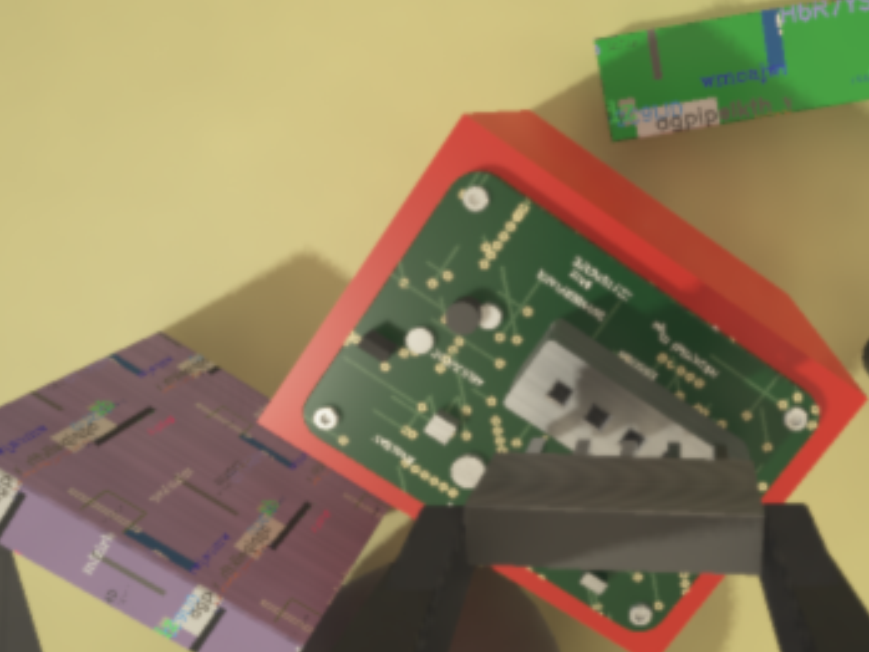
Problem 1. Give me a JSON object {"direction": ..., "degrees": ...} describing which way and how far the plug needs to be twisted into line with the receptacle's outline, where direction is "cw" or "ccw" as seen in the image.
{"direction": "cw", "degrees": 35}

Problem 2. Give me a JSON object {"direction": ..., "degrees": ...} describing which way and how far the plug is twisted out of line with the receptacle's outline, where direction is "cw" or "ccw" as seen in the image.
{"direction": "ccw", "degrees": 35}

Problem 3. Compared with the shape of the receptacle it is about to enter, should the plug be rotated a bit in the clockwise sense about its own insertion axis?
Yes

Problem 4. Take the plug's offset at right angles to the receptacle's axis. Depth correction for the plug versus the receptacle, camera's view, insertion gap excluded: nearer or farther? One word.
farther

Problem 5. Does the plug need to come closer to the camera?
No.

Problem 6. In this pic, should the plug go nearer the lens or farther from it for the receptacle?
Farther

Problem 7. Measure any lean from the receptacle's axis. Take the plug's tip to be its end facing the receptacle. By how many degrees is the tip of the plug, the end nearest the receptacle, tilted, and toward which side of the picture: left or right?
3° to the right

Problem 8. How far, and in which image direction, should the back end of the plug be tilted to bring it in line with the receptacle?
3° to the right

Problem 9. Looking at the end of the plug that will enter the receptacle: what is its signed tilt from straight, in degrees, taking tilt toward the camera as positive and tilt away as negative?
-2°

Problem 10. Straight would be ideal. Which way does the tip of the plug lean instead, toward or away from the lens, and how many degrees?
Away from the lens, 2°
